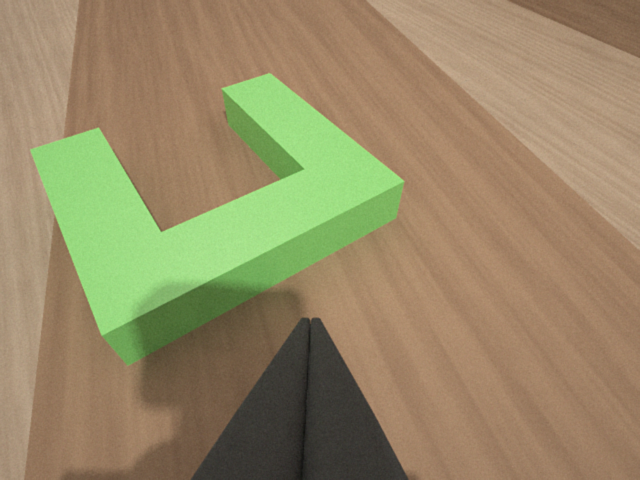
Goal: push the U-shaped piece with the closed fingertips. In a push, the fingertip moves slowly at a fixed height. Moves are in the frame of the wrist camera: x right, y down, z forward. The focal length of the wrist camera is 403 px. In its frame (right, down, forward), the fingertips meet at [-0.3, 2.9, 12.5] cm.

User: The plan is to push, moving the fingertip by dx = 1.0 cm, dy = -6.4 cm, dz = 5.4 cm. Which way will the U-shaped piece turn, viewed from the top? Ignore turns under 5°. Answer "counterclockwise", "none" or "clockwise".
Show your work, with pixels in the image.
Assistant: The push goes from [310, 331] to [334, 161].
In the image, it goes mostly up.
The center of mass is at [224, 195].
The push's line passes right of the center of mass.
Pushing up, right of the center of mass, turns it counterclockwise.
Answer: counterclockwise
